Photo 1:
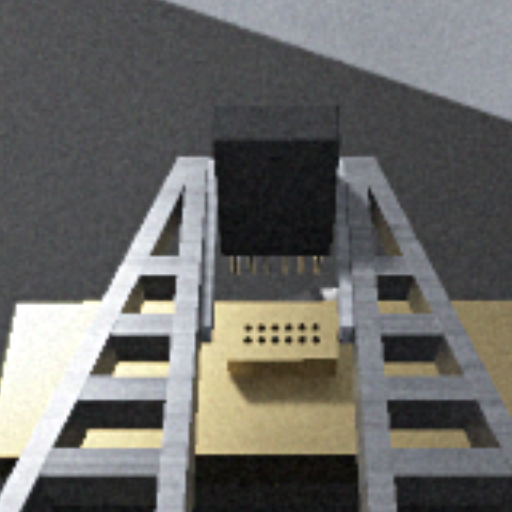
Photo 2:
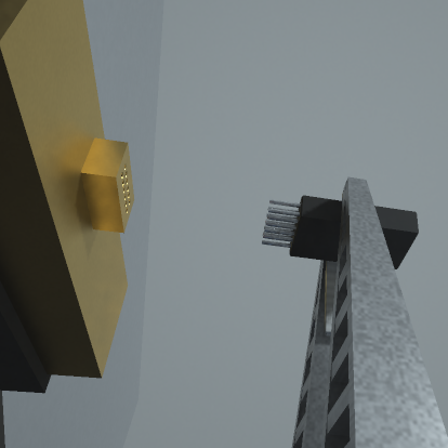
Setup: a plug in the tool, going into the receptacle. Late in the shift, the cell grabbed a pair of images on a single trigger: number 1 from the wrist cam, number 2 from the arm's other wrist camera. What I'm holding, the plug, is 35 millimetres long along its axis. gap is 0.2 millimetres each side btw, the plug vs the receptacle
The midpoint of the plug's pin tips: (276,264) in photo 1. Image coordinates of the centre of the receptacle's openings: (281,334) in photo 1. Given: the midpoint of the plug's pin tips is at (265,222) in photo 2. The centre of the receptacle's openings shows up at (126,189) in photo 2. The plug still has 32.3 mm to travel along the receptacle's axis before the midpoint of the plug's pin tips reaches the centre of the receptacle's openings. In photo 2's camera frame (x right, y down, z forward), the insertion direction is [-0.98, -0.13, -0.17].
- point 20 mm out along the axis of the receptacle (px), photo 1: (280,278)
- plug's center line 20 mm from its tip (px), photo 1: (276,189)
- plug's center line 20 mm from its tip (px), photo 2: (349,233)
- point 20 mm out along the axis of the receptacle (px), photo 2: (214,200)
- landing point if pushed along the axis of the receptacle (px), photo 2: (120,204)
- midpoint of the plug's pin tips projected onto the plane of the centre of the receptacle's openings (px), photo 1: (278,358)
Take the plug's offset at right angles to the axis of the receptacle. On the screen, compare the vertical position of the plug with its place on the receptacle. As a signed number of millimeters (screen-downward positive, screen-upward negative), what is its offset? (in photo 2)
+4 mm
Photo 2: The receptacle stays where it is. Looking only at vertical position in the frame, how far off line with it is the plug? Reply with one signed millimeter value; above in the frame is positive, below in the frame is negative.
-4 mm
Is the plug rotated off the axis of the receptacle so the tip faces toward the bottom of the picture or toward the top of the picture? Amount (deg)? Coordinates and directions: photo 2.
0.8° up
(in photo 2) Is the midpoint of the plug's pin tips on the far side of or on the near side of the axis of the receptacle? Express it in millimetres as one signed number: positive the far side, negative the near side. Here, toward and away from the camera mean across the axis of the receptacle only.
-3
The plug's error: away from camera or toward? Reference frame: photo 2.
Toward the camera.
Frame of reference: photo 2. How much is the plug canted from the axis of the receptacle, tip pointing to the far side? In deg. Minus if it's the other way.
-0.3
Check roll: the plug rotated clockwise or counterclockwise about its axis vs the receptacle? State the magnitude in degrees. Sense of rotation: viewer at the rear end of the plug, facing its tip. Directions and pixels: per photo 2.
0.0°
